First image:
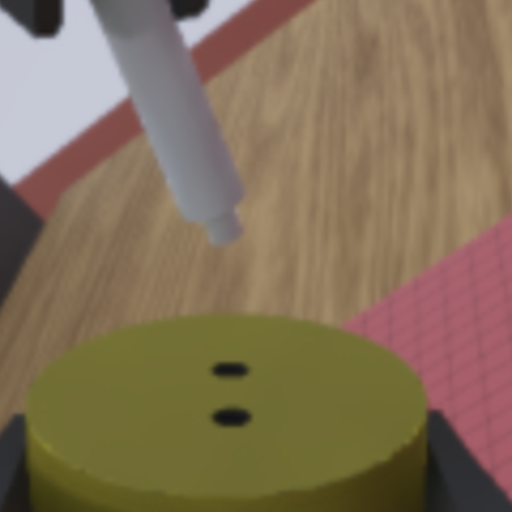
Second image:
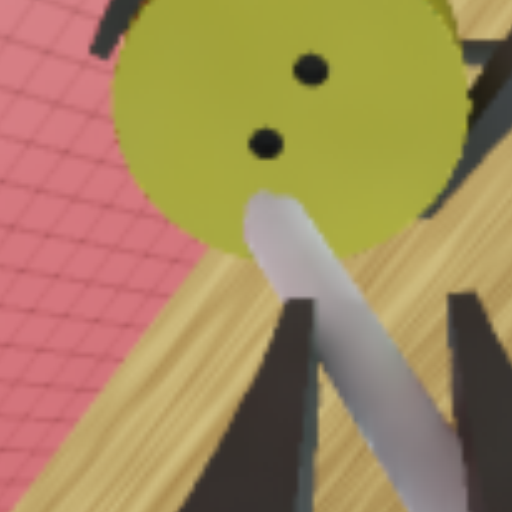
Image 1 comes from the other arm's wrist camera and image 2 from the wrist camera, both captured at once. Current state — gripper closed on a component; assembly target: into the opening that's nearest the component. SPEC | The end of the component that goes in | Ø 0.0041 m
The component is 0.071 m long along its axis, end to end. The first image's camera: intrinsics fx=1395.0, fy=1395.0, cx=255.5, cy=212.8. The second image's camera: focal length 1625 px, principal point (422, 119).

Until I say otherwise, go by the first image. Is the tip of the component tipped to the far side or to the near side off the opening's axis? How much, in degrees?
far side, 7°
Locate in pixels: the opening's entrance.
(230, 370)
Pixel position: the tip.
(227, 236)
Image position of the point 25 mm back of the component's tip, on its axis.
(146, 42)
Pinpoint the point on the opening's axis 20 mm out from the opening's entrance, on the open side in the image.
(229, 211)
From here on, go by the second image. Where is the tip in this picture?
(261, 205)
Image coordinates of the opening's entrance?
(266, 143)
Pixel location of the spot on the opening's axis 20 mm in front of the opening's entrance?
(259, 216)
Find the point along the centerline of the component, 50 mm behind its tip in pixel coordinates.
(425, 460)
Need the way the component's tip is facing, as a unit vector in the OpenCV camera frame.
[-0.39, -0.45, 0.80]
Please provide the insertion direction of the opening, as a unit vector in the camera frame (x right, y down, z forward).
[-0.04, -0.42, 0.91]
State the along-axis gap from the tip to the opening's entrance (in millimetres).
16.9 mm
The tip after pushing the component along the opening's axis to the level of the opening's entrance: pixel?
(267, 145)
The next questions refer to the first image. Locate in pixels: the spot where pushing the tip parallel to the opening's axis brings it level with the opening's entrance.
(228, 369)
